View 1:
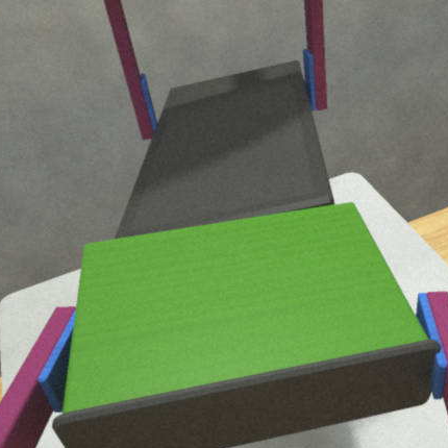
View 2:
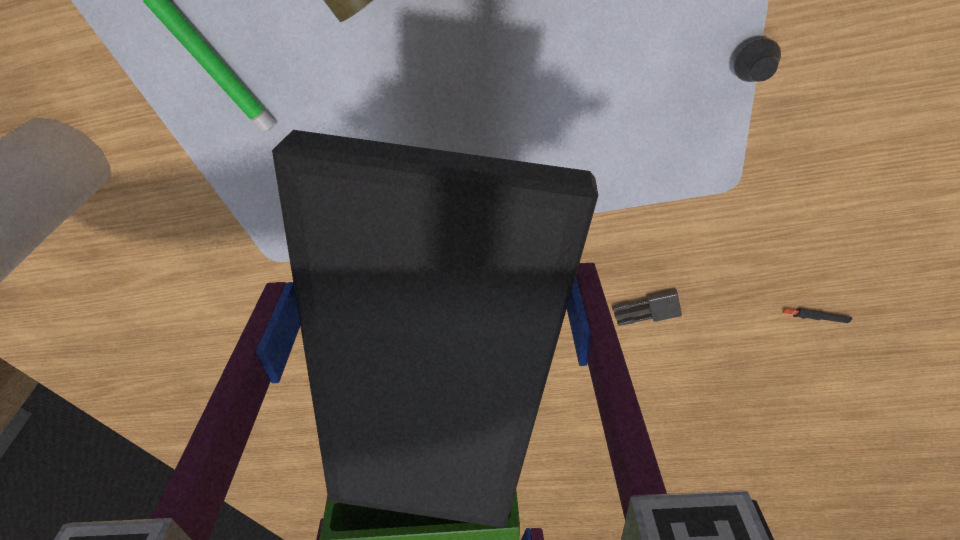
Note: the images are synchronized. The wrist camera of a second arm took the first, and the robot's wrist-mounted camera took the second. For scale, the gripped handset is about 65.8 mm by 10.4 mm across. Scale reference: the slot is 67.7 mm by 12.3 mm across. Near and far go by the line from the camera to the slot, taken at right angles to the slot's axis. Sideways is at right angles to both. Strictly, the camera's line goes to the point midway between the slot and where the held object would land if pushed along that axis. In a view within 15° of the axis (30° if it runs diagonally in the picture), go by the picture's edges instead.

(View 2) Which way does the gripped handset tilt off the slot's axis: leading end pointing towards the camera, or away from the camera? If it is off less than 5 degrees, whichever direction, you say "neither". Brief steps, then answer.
Leading end at [418, 502]
50 mm back along its center line: [423, 421]
If it were straight, that would be at [398, 432]
The difference has a component of 3.2 px away from the camera
At about 2.84 px/mm, that's 3.2 / 2.84 = 1.1 mm
Its tail end leans asin(1.1 / 50) = 1° that way, so its leading end points towards the camera
Answer: neither
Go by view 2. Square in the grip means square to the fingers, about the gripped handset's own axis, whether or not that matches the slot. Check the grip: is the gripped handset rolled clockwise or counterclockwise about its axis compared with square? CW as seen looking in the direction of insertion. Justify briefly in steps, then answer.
Across its leading end, its midline runs from [335, 489] to [502, 515]
Square in the fingers, that would run from [332, 499] to [502, 505]
So it's rolled about 7° clockwise
Answer: Clockwise
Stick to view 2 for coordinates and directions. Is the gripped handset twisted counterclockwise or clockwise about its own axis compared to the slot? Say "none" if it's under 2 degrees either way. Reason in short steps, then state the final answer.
Across its leading end, its midline runs from [335, 489] to [502, 515]
Matched to the slot, that would run from [332, 502] to [502, 502]
So it's rolled about 9° clockwise
Answer: Clockwise
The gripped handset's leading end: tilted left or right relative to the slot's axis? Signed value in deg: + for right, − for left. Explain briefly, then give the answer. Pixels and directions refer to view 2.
Leading end at [418, 502]
50 mm back along its center line: [423, 421]
If it were straight, that would be at [398, 432]
The difference has a component of 27.0 px right
At about 3.32 px/mm, that's 27.0 / 3.32 = 8.1 mm
Its tail end leans asin(8.1 / 50) = 9° that way, so its leading end points left
Answer: -9
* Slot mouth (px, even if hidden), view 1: [228, 248]
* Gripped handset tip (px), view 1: [225, 235]
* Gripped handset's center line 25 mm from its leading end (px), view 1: [228, 194]
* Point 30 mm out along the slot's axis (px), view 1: [216, 192]
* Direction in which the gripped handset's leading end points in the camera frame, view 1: [0.08, 0.61, -0.79]
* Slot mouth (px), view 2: [420, 508]
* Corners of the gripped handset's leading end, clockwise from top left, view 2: [338, 480], [503, 505], [502, 525], [332, 499]
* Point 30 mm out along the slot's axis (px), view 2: [410, 472]
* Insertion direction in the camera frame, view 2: [0.04, 0.74, 0.67]
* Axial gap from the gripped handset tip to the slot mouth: 5.8 mm
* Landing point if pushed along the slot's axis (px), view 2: [420, 509]
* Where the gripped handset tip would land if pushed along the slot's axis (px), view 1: [228, 248]
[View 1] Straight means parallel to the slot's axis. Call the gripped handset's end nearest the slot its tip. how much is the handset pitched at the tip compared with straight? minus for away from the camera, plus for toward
+4°
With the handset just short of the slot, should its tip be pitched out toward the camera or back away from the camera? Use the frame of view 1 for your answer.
Back away from the camera
